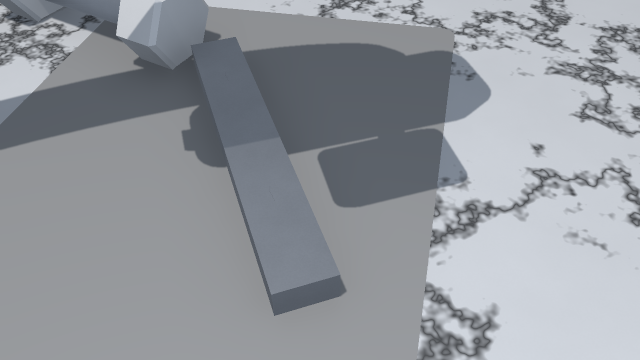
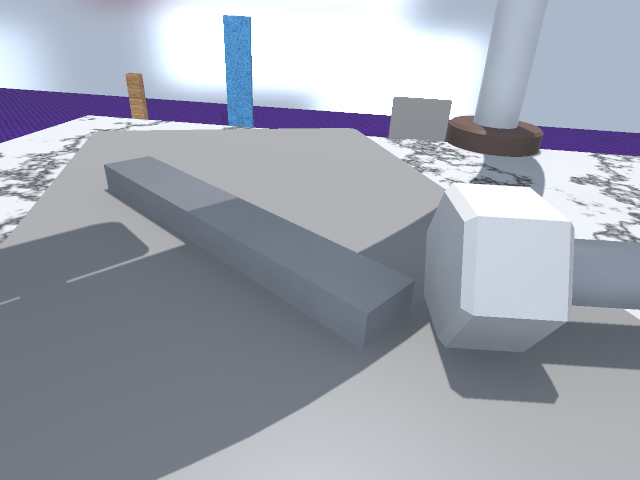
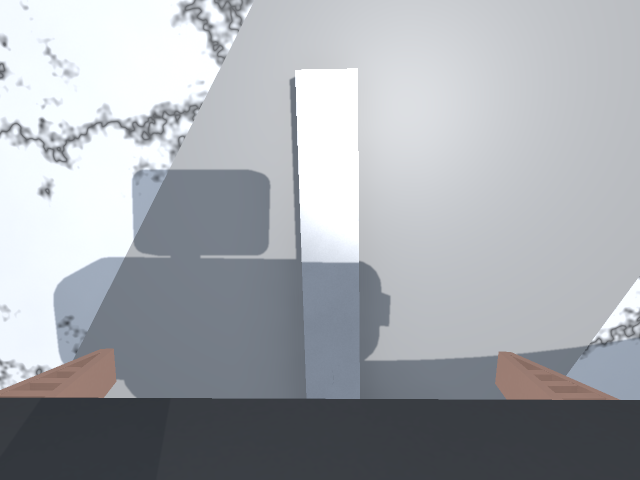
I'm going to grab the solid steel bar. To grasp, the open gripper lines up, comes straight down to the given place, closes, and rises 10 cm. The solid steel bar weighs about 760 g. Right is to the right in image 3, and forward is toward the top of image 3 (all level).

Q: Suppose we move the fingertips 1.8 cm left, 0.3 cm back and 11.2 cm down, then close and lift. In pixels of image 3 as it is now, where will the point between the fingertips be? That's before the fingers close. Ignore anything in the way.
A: (276, 271)

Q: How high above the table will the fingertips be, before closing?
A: 0.8 cm

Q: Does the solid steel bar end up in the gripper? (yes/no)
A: yes

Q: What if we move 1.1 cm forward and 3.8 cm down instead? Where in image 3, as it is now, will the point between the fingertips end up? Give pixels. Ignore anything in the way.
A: (308, 286)

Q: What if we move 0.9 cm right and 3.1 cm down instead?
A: (333, 323)
